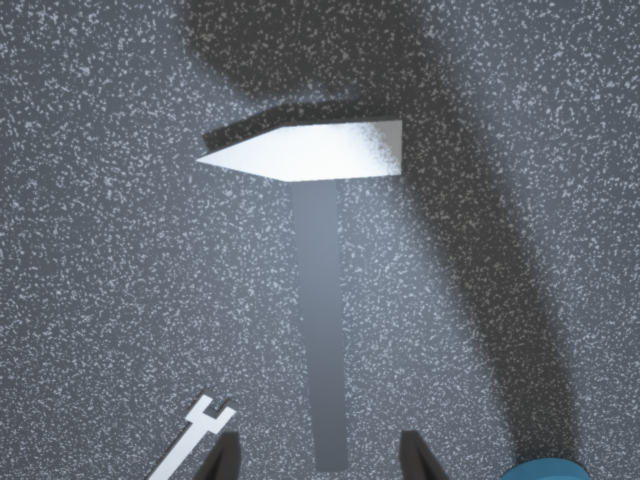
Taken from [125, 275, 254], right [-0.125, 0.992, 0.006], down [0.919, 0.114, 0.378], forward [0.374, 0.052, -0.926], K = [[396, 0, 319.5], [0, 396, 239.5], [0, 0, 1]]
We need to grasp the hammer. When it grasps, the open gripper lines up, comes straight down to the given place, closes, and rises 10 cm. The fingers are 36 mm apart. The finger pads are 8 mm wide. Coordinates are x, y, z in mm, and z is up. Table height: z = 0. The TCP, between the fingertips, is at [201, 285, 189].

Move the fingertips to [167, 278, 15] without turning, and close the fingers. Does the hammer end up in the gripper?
No.
